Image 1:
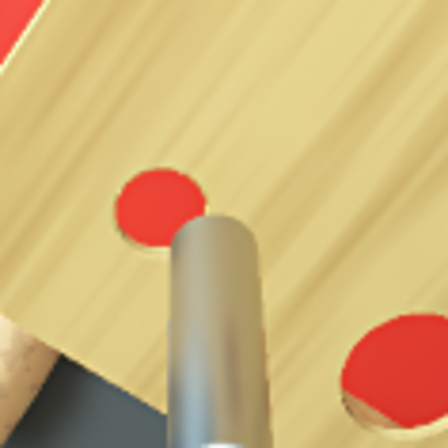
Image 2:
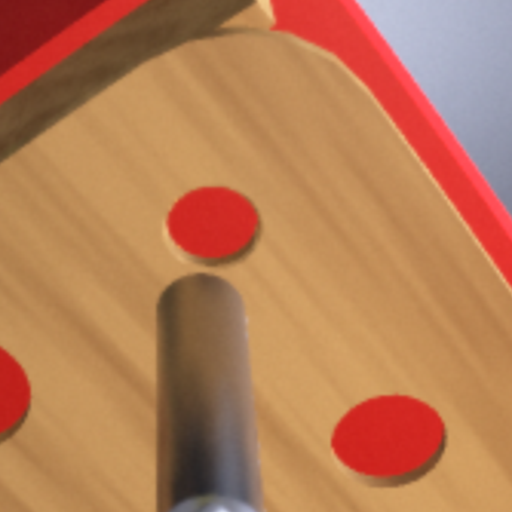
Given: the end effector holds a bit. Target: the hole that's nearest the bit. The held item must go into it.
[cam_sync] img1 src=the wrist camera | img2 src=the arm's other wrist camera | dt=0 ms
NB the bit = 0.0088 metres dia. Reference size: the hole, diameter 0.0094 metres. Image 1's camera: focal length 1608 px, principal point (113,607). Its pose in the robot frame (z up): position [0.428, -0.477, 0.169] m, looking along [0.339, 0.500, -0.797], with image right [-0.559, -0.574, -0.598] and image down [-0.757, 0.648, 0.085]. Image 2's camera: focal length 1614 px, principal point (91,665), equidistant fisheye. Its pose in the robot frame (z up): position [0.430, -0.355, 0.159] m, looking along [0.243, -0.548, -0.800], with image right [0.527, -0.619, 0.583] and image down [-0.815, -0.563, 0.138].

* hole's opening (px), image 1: (161,214)
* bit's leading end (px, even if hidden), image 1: (213,250)
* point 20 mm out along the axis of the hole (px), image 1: (172,309)
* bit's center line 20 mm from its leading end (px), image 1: (217,361)
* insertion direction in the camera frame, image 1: [-0.03, -0.63, 0.78]
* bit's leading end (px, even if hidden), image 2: (200,308)
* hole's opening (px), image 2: (212,228)
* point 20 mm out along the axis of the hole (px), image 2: (222,335)
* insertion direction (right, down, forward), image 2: [0.01, -0.71, 0.71]
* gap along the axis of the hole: 8.2 mm
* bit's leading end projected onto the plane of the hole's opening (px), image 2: (197,266)
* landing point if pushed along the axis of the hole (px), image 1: (207,214)
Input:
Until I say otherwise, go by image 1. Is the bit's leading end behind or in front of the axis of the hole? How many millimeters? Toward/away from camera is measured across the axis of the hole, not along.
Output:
0.8 mm behind
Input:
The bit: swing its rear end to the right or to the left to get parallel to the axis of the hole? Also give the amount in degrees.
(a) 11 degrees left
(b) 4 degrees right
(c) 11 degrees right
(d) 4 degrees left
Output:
b
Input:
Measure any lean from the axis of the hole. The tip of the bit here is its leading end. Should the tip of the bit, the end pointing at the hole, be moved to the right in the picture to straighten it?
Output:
No
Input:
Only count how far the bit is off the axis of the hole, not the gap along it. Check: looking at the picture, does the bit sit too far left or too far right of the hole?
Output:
Too far right
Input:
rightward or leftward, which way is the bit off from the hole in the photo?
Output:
rightward
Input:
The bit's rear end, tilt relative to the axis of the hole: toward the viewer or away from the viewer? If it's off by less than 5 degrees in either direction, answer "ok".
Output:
ok
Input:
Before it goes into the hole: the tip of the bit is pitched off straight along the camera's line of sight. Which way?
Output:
Toward the lens
